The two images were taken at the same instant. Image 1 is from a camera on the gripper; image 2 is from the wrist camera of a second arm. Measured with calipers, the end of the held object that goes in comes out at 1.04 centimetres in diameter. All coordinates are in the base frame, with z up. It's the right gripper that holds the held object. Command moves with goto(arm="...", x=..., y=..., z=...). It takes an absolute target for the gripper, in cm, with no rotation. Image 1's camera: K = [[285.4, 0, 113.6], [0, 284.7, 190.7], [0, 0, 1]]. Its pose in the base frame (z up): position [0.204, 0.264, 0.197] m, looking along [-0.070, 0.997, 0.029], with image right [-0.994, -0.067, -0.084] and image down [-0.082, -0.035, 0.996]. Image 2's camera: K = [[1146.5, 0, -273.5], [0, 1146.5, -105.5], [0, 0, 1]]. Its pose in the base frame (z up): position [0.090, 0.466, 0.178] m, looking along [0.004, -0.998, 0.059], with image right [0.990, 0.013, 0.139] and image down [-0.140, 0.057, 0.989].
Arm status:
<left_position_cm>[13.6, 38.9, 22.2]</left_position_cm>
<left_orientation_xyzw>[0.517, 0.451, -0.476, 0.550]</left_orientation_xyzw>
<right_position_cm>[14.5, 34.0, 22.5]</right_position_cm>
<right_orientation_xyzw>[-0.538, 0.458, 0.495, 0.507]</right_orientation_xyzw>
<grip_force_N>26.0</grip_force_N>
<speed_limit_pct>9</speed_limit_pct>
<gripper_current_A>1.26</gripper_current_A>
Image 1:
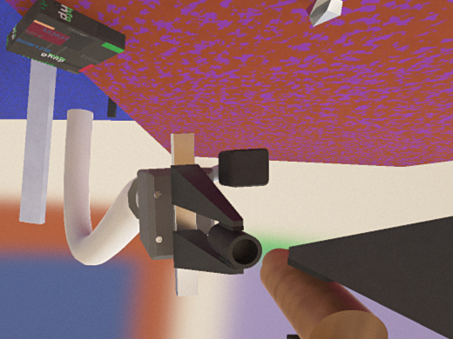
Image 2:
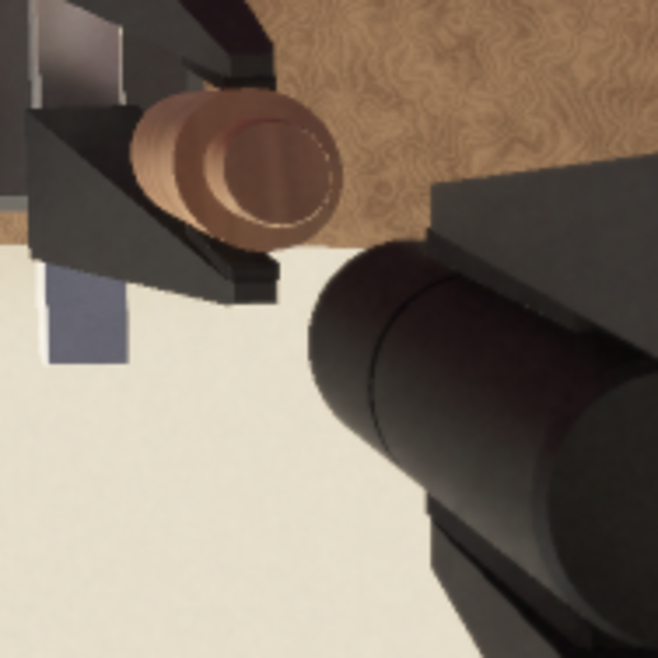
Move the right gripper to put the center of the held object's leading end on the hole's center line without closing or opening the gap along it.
goto(arm="right", x=14.1, y=34.1, z=23.1)
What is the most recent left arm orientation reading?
[0.517, 0.451, -0.476, 0.550]
